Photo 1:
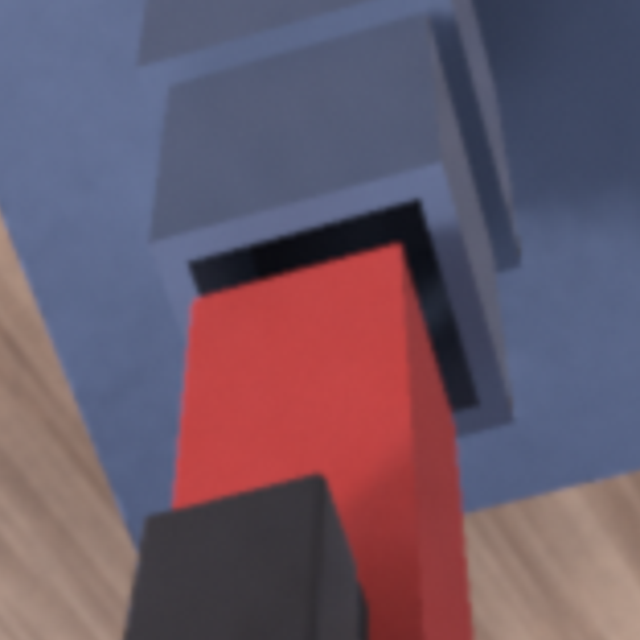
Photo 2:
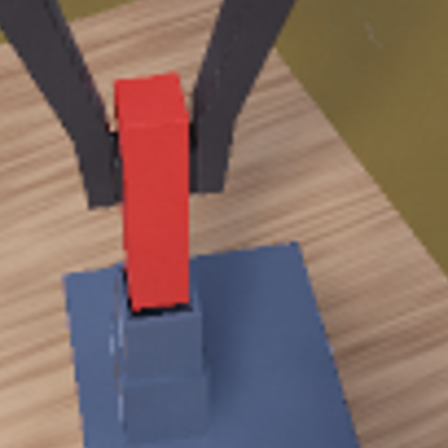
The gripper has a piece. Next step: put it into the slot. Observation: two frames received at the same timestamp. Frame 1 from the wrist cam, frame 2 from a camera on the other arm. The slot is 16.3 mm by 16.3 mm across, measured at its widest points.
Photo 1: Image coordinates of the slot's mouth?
(336,335)
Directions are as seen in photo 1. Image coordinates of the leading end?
(325,362)
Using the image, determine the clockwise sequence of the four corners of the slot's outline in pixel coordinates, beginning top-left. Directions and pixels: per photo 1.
(186,261), (420,197), (480,405), (258,462)
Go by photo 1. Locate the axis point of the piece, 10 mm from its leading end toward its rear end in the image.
(326,437)
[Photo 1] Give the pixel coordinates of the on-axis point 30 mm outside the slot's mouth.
(339,577)
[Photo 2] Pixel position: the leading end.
(156,283)
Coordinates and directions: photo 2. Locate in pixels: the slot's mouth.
(156,289)
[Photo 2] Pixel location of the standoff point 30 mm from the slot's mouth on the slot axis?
(154,219)
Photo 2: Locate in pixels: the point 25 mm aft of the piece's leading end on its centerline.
(154,225)
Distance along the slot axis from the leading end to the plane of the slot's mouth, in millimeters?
4 mm
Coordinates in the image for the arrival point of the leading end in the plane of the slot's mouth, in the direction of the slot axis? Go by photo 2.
(156,291)
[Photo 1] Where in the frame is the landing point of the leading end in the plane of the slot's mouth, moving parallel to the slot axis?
(325,336)
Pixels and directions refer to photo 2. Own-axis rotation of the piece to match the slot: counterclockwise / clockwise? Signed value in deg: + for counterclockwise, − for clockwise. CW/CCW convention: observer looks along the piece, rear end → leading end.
0
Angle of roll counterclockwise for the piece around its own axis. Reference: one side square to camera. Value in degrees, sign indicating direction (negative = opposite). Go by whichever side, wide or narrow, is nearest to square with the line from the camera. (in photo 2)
8
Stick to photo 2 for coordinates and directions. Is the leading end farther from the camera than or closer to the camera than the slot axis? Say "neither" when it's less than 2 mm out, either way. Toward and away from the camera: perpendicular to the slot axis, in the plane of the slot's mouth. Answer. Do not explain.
neither
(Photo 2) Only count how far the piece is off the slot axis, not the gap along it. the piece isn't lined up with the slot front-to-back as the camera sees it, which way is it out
forward, toward the camera
